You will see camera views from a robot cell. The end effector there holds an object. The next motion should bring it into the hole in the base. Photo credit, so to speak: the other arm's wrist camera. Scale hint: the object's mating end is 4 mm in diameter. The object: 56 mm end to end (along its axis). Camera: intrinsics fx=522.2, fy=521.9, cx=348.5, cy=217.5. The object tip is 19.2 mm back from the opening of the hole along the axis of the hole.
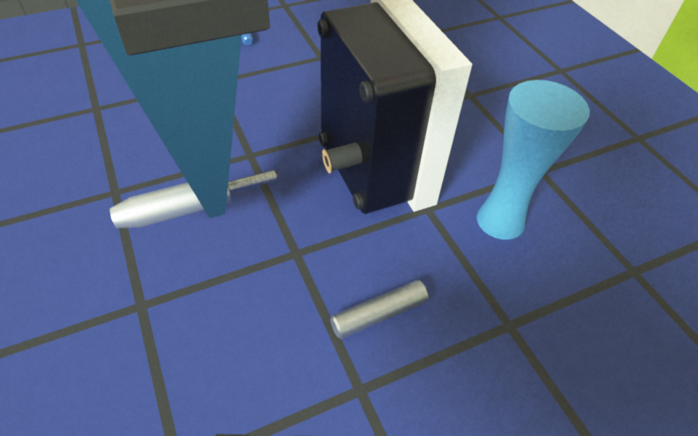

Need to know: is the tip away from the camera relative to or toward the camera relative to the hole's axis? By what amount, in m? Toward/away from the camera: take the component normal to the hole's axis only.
0.0000 m
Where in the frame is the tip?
(276, 174)
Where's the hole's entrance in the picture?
(326, 161)
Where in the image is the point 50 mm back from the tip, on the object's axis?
(131, 213)
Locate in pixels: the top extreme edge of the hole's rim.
(325, 155)
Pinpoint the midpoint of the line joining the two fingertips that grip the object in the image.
(212, 200)
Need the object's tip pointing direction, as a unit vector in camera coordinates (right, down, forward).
[0.92, -0.28, 0.27]
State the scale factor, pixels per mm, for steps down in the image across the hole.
2.7
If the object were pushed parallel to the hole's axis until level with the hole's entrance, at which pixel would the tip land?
(326, 161)
